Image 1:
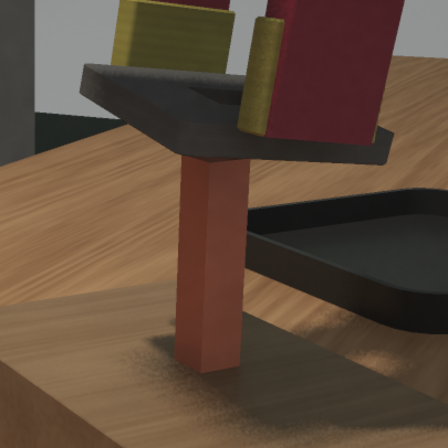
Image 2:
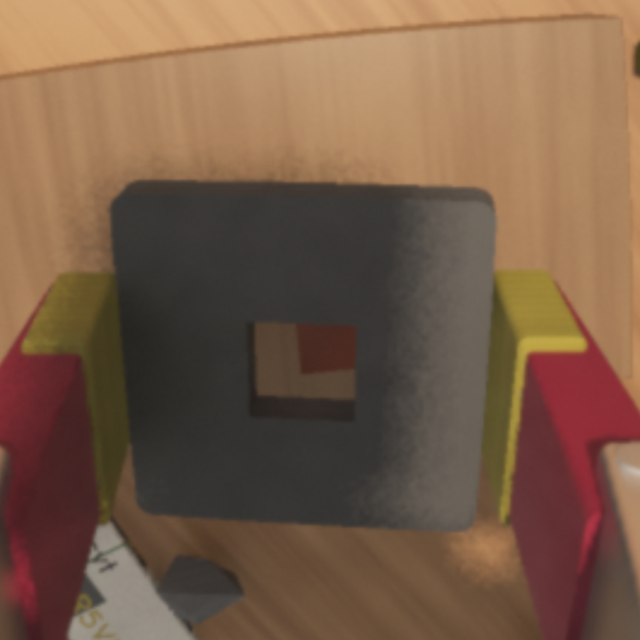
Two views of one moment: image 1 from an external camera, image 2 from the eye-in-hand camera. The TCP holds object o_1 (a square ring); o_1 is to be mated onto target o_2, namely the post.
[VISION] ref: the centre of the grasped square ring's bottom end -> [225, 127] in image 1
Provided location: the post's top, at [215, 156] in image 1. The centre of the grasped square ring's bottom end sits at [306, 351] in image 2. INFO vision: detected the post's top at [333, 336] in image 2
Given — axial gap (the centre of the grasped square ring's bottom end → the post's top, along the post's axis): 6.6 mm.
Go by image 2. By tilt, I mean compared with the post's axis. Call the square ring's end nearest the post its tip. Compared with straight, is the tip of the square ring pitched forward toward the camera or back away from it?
The tip is pitched forward toward the camera.
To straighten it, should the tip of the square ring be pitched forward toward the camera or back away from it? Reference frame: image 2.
The tip should be pitched back away from the camera.
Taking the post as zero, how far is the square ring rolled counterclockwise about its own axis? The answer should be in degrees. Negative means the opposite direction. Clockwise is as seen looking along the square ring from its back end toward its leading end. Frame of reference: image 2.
-6
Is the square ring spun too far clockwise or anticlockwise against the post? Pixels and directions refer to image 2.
clockwise
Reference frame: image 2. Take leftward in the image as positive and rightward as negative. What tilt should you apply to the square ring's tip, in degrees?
7°
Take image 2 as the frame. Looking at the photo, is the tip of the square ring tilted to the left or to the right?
To the right.
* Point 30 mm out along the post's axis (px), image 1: [222, 6]
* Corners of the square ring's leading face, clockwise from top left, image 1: [75, 91], [263, 104], [391, 166], [178, 156]
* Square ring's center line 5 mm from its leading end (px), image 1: [231, 102]
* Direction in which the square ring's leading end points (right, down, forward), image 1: [-0.14, 0.93, 0.35]
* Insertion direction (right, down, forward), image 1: [0.01, 0.96, 0.28]
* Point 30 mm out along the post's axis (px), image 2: [341, 421]
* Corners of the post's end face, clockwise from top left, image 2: [293, 305], [367, 298], [373, 367], [301, 374]
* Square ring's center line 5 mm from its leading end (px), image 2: [302, 368]
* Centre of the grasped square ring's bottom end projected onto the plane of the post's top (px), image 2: [306, 336]
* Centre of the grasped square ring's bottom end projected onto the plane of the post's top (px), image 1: [224, 159]
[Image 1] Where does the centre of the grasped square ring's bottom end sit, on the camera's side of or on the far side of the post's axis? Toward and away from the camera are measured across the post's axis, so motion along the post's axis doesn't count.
Camera's side
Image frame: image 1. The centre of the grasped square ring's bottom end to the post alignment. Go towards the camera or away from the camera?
Away
